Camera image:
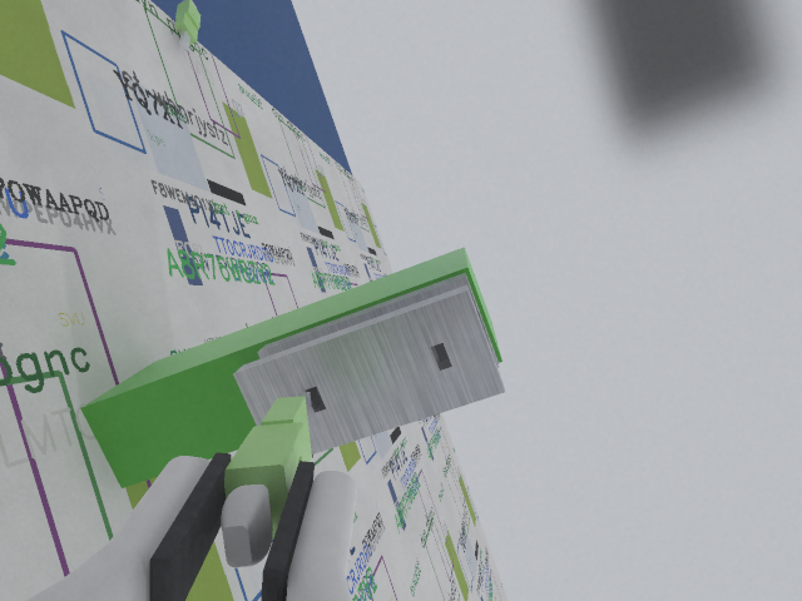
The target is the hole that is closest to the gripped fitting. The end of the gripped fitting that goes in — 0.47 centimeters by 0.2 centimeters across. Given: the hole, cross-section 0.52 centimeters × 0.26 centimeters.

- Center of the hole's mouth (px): x=315, y=399
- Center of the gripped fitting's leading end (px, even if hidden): x=307, y=401
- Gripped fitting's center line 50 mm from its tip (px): x=243, y=534
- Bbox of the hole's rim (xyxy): [304, 386, 326, 412]
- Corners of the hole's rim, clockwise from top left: x=304, y=390, x=316, y=386, x=326, y=409, x=314, y=412
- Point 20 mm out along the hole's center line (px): x=288, y=444
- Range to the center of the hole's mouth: 12.0 cm
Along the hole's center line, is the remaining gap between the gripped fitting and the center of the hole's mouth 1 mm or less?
Yes
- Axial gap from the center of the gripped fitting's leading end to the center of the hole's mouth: 0 mm
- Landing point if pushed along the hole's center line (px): x=307, y=400
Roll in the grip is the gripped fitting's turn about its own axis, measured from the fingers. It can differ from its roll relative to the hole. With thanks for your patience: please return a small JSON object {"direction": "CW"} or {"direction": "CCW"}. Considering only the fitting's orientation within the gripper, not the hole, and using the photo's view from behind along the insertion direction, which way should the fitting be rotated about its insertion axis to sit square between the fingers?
{"direction": "CW"}
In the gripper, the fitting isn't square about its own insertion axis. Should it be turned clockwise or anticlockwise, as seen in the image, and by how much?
clockwise, 11°
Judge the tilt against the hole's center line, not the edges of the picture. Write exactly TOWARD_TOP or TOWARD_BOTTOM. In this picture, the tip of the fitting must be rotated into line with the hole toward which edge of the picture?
TOWARD_TOP
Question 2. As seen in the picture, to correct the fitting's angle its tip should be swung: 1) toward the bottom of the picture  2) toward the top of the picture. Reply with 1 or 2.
2
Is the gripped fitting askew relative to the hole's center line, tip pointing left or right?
Left
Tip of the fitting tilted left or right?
Left
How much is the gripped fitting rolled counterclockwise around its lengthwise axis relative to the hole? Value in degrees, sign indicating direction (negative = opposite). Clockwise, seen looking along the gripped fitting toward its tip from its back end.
-16
